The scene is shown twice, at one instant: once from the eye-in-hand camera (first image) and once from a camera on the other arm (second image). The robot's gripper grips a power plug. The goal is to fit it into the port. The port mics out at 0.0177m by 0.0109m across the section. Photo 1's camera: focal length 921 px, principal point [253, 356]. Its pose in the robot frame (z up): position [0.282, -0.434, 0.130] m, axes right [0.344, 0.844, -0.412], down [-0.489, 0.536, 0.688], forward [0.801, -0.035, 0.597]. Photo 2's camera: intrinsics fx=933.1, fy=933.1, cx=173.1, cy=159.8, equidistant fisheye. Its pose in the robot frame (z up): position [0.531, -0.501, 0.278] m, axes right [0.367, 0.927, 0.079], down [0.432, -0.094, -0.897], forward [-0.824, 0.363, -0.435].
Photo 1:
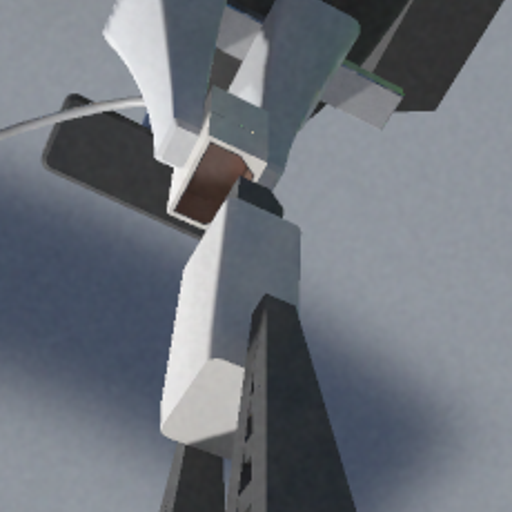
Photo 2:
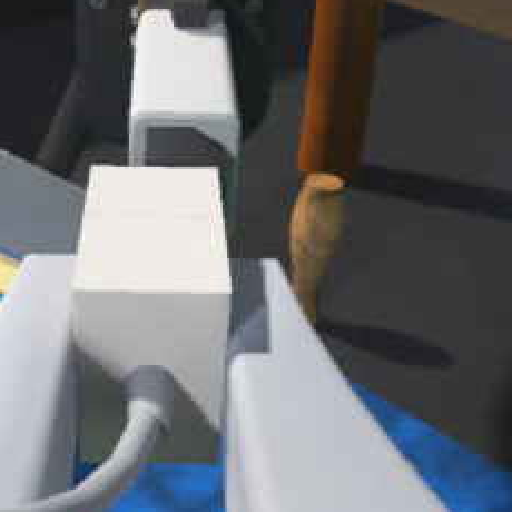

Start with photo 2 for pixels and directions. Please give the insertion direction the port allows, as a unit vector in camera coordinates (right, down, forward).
[0.01, 0.43, -0.90]
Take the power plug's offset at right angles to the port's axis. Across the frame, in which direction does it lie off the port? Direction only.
right
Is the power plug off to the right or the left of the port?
It's off to the right.
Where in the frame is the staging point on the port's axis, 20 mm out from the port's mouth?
[154, 170]
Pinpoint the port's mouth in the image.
[152, 248]
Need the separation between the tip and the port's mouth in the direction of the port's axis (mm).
17.5 mm
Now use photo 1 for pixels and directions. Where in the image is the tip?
[244, 219]
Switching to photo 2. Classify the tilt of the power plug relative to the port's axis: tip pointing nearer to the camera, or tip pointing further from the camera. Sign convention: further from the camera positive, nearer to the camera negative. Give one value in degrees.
+5
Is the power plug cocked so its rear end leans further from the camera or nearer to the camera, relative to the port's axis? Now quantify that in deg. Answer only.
Nearer, 5°
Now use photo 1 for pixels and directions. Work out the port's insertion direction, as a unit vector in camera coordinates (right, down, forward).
[0.01, -0.64, 0.77]
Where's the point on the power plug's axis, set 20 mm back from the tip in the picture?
[237, 287]
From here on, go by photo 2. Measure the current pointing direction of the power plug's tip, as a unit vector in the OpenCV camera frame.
[0.00, 0.51, -0.86]
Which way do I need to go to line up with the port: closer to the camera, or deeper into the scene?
Closer to the camera.
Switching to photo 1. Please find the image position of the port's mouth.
[216, 188]
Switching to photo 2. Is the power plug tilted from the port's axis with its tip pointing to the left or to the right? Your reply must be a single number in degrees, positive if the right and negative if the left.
0
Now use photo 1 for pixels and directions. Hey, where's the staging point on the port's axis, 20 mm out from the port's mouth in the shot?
[211, 241]
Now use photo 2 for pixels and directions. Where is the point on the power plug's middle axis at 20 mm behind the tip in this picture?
[182, 144]
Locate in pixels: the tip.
[183, 219]
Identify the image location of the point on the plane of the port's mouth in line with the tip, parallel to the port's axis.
[186, 292]
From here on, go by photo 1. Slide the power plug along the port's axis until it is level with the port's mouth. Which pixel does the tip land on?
[246, 174]
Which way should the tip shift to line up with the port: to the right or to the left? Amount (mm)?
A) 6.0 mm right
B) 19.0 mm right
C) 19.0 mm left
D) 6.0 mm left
D
